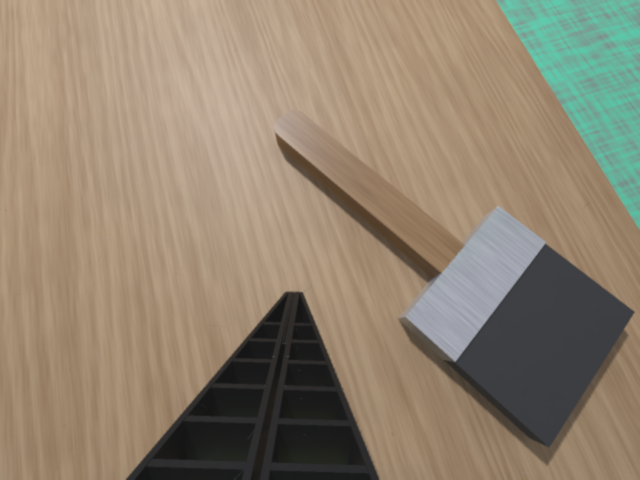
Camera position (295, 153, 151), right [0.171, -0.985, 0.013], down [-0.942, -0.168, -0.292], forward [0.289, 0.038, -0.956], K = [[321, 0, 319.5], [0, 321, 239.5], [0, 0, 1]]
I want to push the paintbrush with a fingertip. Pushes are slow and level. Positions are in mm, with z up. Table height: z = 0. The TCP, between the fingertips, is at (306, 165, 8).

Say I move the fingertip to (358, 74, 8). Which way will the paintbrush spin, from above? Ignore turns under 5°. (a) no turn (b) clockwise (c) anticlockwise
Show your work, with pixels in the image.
The push goes from (294, 306) to (501, 230).
In the image, it goes mostly right.
The center of mass is at (458, 270).
The push's line passes above the center of mass.
Pushing right, above the center of mass, turns it clockwise.
Answer: b

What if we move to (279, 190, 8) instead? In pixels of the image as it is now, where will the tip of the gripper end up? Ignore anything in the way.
(220, 362)

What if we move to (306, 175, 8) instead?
(270, 302)
